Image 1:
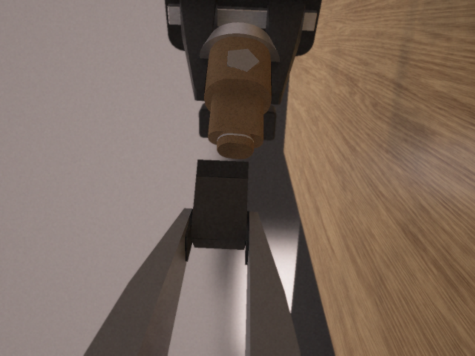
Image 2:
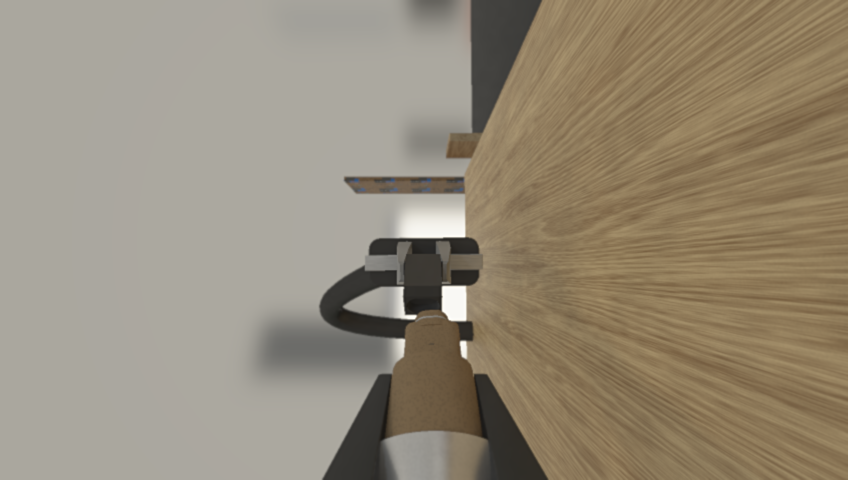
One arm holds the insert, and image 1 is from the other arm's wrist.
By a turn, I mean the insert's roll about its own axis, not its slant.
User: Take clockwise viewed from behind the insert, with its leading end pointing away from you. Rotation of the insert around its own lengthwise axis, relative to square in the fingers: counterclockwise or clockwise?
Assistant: counterclockwise
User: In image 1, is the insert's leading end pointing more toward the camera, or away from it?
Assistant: toward
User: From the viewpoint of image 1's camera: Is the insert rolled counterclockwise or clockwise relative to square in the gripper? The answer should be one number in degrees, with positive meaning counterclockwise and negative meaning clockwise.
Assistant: -4
